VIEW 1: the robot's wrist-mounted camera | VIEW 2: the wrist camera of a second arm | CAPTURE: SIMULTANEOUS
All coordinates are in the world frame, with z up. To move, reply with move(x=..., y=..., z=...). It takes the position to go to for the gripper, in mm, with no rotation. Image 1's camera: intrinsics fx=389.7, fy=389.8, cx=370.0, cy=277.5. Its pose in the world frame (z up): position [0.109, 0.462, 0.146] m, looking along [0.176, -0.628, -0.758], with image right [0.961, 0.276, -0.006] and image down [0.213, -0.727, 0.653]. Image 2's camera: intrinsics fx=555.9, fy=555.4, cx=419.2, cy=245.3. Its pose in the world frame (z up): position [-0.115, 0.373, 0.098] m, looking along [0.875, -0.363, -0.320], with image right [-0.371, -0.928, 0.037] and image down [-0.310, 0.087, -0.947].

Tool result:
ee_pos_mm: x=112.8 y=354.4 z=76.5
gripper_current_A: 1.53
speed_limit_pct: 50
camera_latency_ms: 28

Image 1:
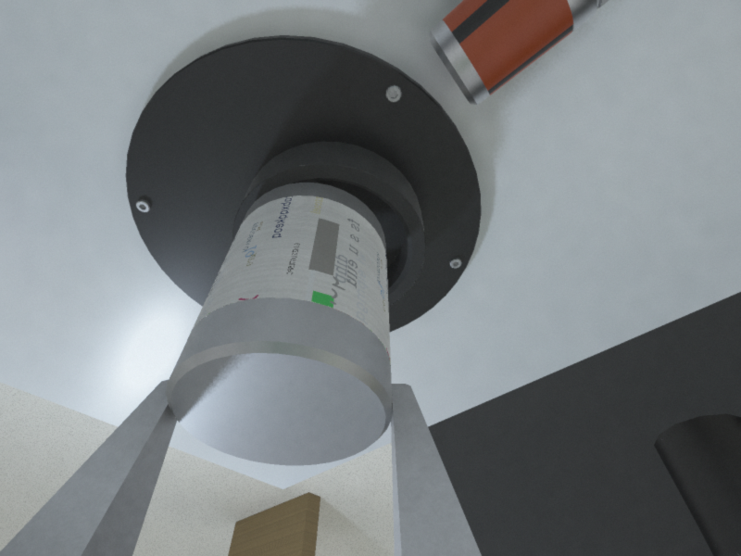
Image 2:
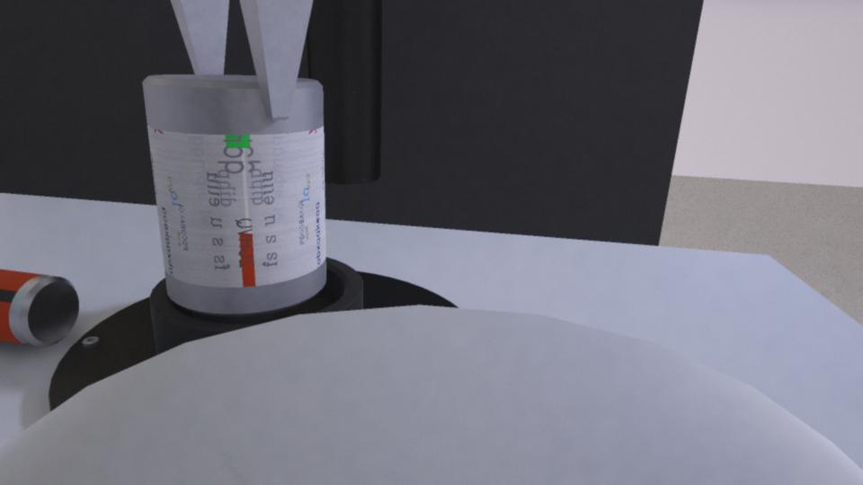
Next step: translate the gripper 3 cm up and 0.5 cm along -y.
move(x=112.8, y=349.4, z=106.5)

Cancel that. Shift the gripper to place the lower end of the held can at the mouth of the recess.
move(x=120.8, y=348.9, z=73.0)
